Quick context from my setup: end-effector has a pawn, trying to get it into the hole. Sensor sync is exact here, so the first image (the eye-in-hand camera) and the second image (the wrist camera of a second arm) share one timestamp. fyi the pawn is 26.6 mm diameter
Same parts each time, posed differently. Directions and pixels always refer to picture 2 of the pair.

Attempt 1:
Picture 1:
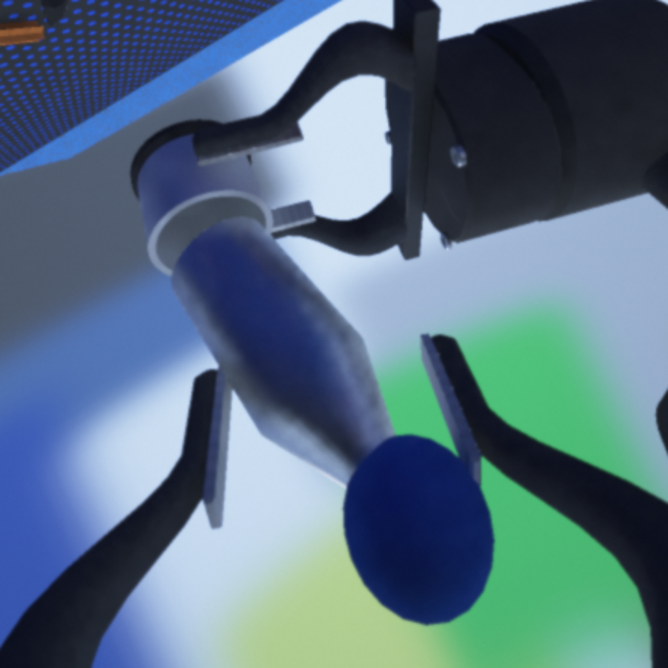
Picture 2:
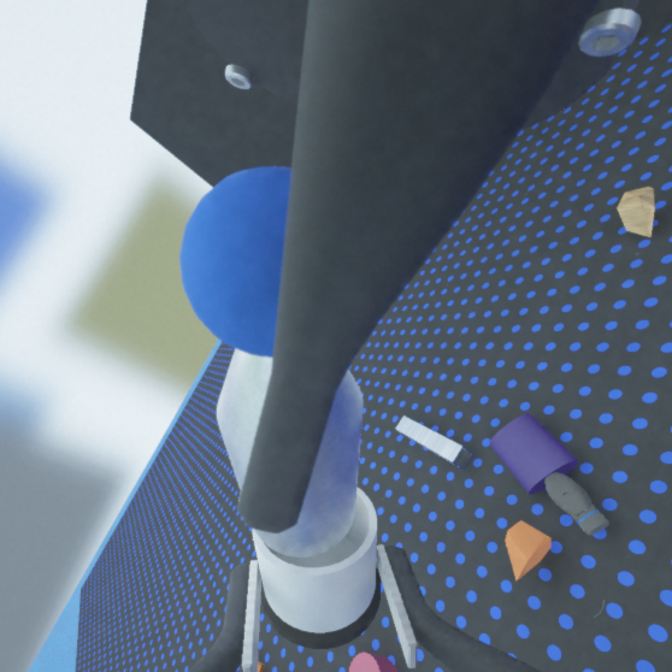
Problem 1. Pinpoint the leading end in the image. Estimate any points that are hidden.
[302, 504]

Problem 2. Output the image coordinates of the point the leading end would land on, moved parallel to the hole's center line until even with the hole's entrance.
[303, 518]

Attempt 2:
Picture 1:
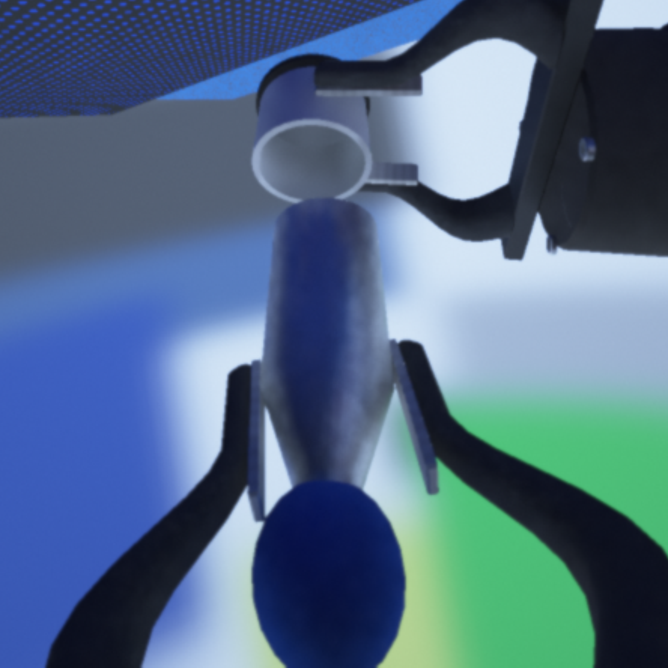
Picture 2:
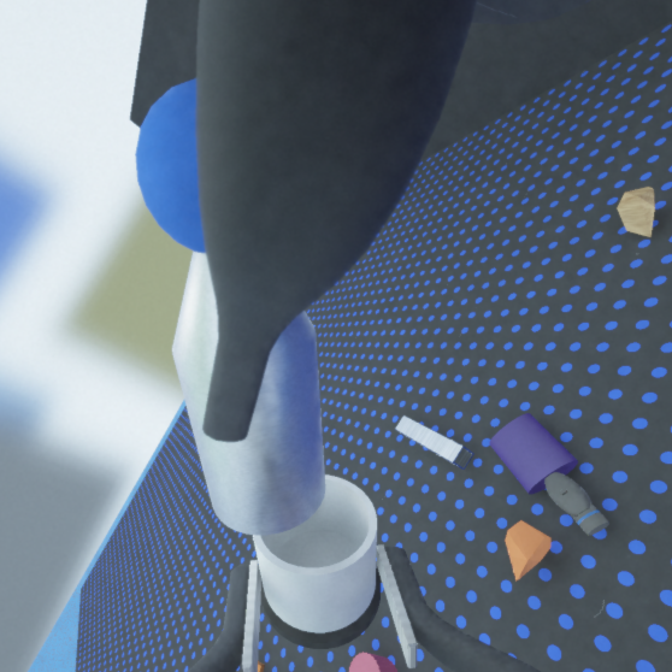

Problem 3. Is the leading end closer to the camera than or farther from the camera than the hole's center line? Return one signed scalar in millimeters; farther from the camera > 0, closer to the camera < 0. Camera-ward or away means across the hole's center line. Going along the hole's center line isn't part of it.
-2.2

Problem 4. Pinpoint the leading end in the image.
[269, 489]

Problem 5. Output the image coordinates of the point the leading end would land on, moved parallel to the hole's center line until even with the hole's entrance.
[275, 530]

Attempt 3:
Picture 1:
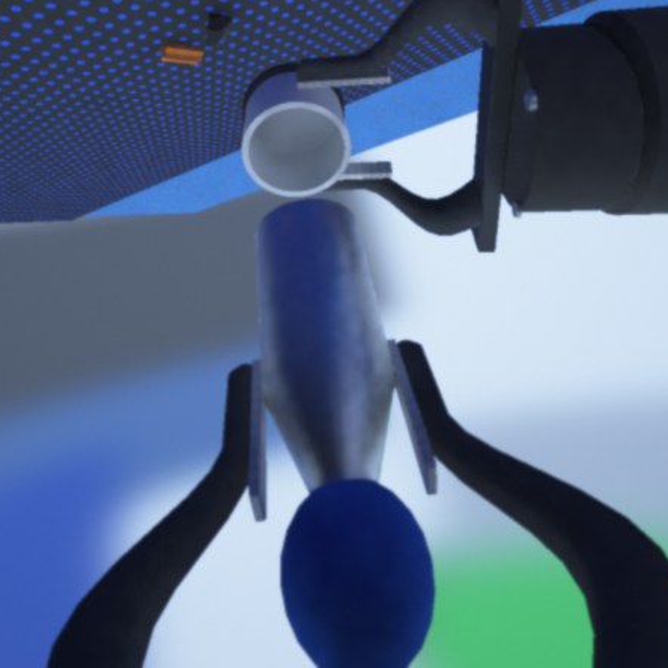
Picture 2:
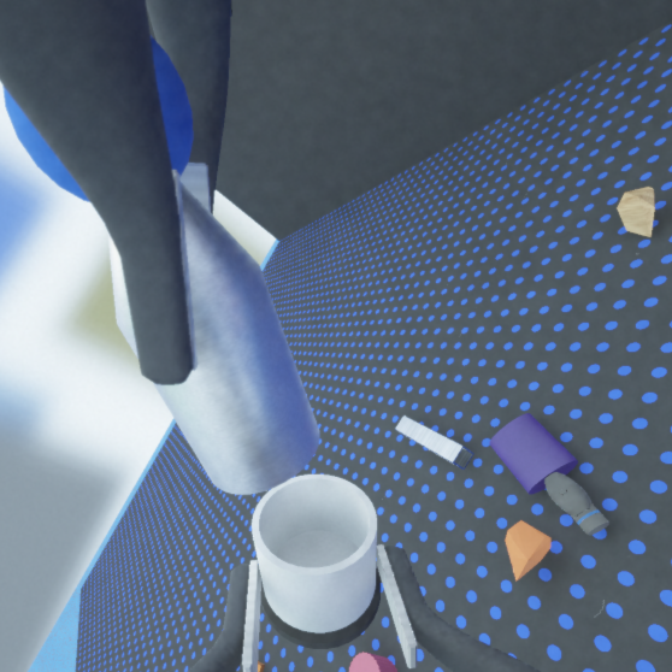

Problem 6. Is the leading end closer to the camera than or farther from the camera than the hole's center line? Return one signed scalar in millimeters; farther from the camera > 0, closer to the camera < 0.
0.0

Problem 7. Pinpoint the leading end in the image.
[264, 448]

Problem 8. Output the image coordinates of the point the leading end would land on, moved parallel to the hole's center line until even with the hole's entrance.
[275, 523]
